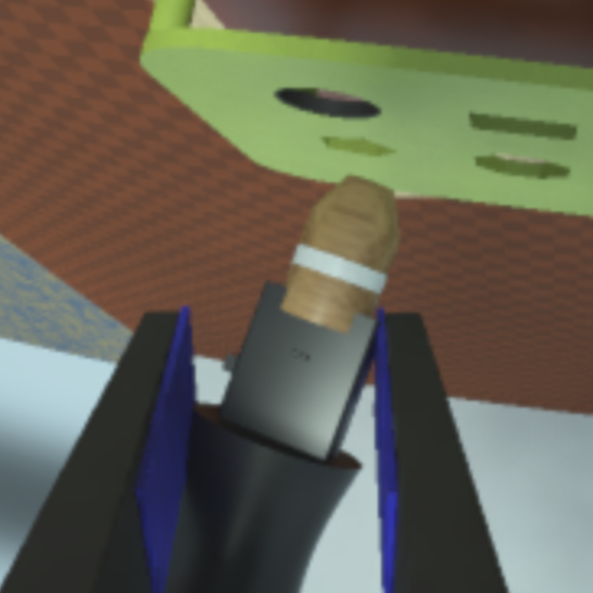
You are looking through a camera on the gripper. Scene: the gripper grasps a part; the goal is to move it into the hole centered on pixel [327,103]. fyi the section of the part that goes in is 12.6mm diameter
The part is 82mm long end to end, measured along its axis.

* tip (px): (370, 183)
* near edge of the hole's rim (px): (327, 90)
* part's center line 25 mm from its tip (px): (307, 357)
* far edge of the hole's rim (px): (326, 115)
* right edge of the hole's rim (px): (377, 112)
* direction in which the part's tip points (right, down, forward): [0.34, -0.92, 0.17]
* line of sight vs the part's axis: 83°
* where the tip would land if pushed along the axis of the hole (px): (380, 121)
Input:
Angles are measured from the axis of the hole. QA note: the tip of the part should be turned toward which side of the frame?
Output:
Left
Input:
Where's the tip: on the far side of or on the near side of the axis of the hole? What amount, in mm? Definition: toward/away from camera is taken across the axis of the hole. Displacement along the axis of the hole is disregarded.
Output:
4.9 mm to the far side
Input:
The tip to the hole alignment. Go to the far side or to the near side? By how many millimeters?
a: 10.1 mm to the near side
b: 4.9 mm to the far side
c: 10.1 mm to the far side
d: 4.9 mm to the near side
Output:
d
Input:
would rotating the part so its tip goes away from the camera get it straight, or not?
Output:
yes
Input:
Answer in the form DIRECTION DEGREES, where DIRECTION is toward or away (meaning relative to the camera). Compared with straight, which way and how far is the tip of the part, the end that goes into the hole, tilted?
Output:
toward 3
